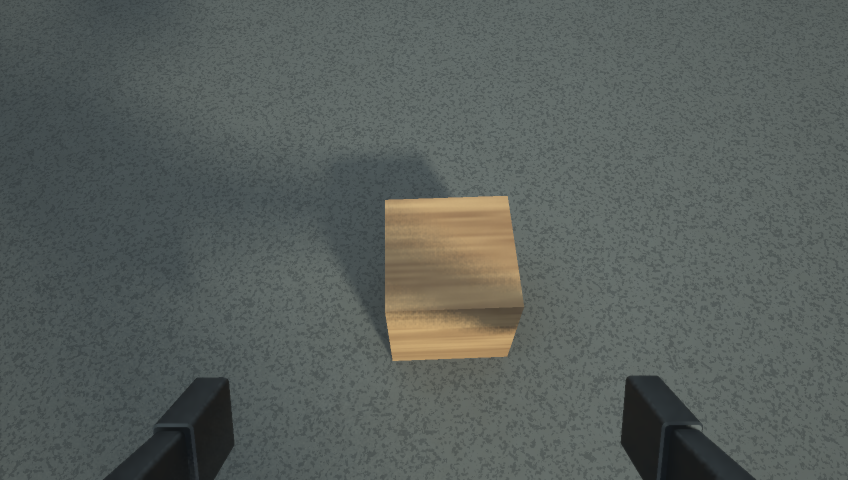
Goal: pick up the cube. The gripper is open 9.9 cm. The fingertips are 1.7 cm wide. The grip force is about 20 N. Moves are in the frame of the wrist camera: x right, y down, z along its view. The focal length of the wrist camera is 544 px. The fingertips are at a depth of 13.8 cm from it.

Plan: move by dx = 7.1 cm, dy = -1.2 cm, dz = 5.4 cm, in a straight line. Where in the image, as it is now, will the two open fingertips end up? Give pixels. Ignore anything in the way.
(487, 330) and (768, 329)

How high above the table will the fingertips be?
2.9 cm

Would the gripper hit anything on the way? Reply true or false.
true

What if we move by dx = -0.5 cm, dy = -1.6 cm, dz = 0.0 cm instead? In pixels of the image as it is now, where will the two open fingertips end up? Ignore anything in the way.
(213, 347) and (602, 346)
